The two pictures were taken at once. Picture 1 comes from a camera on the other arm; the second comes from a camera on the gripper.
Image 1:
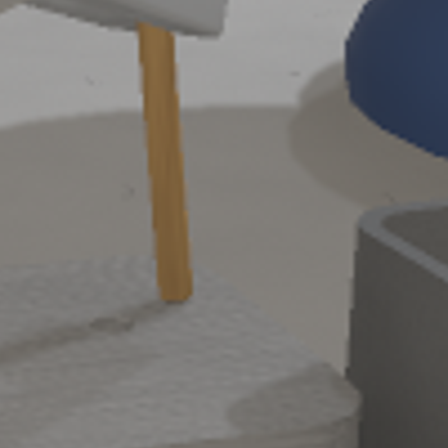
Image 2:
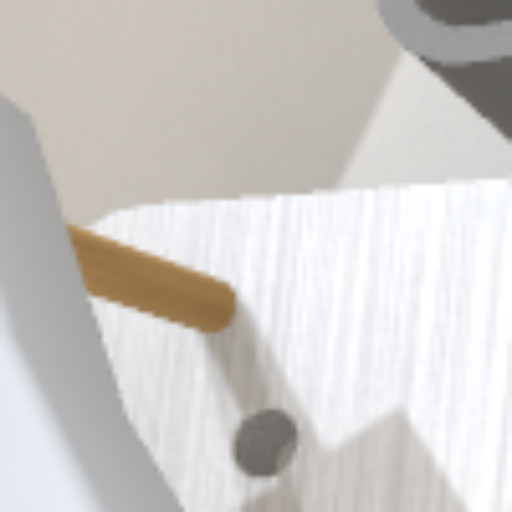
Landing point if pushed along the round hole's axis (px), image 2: (217, 308)
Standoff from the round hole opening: 0.3 mm
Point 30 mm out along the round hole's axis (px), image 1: (122, 68)
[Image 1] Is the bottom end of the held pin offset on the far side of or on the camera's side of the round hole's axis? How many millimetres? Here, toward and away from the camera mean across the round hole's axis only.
8.7 mm to the far side
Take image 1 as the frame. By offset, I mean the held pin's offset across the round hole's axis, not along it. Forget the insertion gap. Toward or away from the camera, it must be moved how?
Toward the camera
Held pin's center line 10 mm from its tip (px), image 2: (140, 281)
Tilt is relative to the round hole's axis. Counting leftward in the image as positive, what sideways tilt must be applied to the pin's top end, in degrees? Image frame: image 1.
-7°
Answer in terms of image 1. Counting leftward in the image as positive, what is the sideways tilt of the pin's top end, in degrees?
7°
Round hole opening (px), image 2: (264, 442)
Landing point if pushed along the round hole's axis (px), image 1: (176, 300)
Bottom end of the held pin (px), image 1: (176, 297)
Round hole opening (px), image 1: (111, 324)
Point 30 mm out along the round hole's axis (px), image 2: (43, 320)
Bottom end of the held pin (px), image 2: (215, 307)
